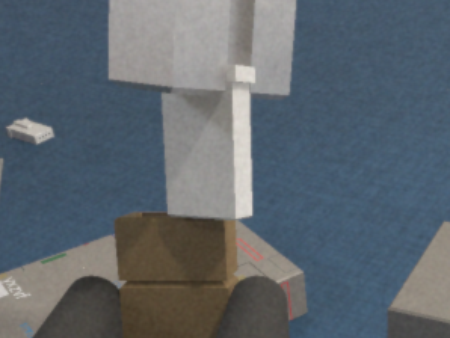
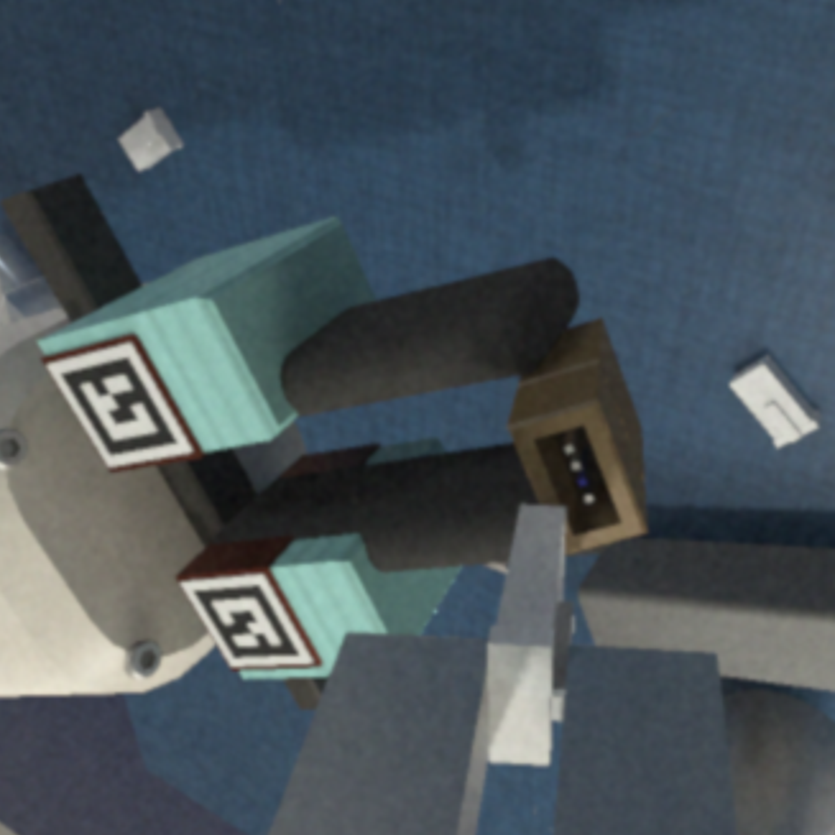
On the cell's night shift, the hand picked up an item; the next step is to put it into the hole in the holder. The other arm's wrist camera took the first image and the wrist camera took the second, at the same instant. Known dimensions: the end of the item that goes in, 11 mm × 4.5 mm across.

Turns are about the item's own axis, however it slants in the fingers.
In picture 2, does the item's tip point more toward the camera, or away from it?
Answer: away
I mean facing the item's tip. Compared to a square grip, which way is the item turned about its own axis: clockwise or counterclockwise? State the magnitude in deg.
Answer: 0.0°
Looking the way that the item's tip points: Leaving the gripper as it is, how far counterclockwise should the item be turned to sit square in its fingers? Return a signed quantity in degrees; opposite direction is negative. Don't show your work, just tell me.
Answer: 0.0
